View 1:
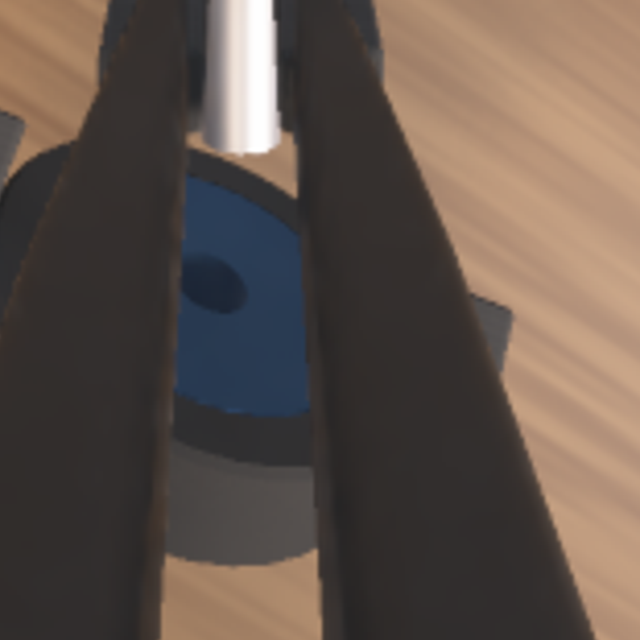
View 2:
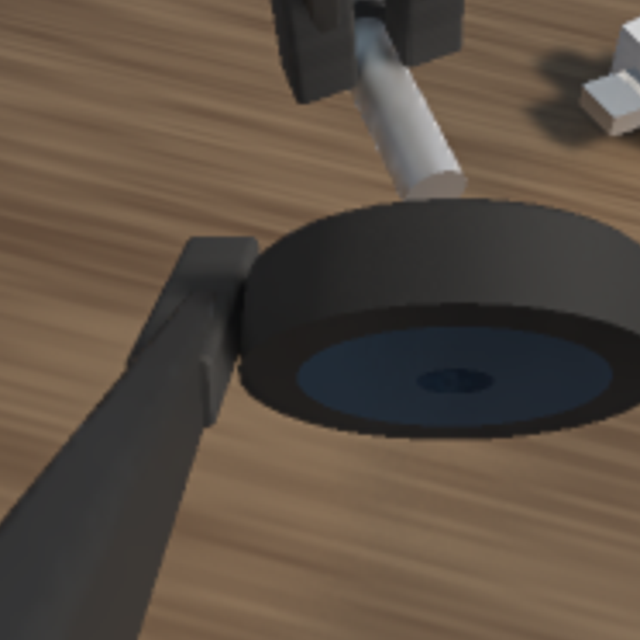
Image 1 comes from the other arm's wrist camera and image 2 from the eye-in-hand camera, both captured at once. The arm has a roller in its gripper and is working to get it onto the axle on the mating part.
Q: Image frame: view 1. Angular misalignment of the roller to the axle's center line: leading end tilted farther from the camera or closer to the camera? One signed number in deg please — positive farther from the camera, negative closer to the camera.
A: -10

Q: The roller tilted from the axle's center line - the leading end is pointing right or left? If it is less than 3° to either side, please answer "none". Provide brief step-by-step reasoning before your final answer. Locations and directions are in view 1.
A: Leading end at (208, 281)
10 mm back along its center line: (173, 354)
If it were straight, that would be at (208, 371)
The difference has a component of 36.1 px left
At about 9.34 px/mm, that's 36.1 / 9.34 = 3.9 mm
Its tail end leans asin(3.9 / 10) = 23° that way, so its leading end points right
Answer: right

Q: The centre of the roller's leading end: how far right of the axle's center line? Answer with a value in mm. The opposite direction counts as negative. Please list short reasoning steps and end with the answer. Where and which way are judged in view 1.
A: Leading end at (208, 281), axle at (241, 136)
Gap along the axis ≈ 14.6 mm
Pushed straight on, it lands at (208, 148)
Its miss has a component of 32.8 px left
Scale that way ≈ 9.43 px/mm
Offset = 32.8 / 9.43 = 3.5 mm
Answer: -3.5

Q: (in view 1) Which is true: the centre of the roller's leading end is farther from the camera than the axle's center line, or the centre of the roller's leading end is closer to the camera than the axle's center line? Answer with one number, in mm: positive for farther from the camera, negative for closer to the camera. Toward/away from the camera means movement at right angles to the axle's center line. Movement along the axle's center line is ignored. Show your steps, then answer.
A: View 1: leading end at (208, 281), axle at (241, 136)
View 2: leading end at (454, 284), axle at (435, 193)
Let g be the gap along the axis, d the offset away from view 1's camera, and s the offset to the right in view 1
s ≈ -3.5 mm
In view 1 it looks 14.6 mm out along the axis: 0.92 g - 0.39 d = 14.6
In view 2 it looks 10.4 mm out along the axis: 0.84 g + 0.52 d + 0.12 s = 10.4
Solving: g = 14.7 mm, d = -2.9 mm
Answer: -2.9
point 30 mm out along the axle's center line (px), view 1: (241, 402)
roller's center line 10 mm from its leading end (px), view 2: (455, 370)
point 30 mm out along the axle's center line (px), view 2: (537, 398)
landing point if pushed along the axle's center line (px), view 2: (408, 189)

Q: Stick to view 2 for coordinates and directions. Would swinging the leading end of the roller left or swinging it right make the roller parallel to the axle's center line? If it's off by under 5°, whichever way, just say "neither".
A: left
